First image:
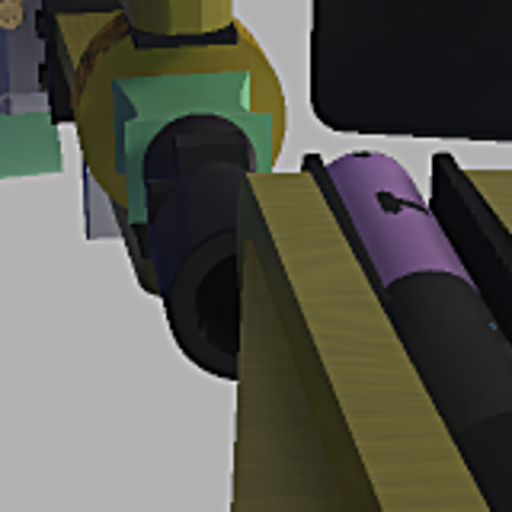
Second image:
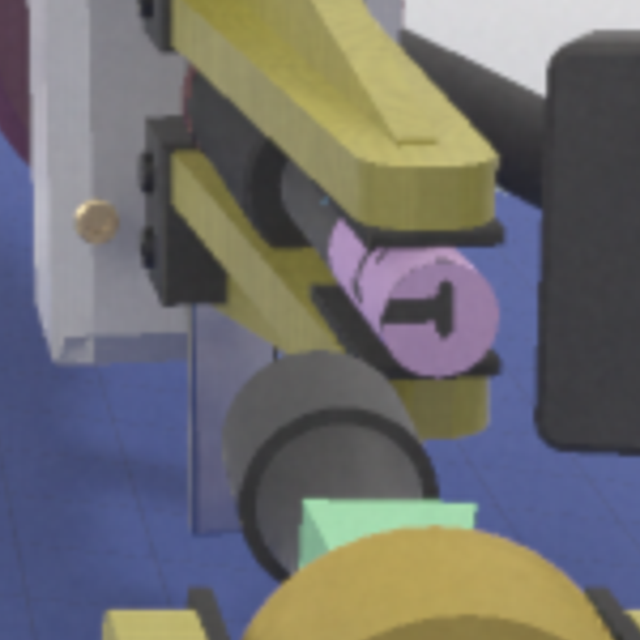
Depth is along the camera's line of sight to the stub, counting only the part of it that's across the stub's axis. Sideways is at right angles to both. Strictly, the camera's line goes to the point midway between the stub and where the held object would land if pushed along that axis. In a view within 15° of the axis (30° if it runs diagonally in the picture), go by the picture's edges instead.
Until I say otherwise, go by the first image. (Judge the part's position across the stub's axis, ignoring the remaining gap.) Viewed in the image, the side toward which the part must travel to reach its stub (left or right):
Right

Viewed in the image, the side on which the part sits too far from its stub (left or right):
Left

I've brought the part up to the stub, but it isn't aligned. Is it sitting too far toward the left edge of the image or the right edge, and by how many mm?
The left edge, 10.7 mm

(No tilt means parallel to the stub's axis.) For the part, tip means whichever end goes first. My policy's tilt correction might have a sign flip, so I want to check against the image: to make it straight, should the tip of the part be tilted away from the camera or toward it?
The tip should be tilted away from the camera.

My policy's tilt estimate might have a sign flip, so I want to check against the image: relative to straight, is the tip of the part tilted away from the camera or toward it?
The tip is tilted toward the camera.

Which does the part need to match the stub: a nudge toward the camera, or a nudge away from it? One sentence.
It needs a nudge toward the camera.

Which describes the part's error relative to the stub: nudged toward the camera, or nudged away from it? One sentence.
It's nudged away from the camera.
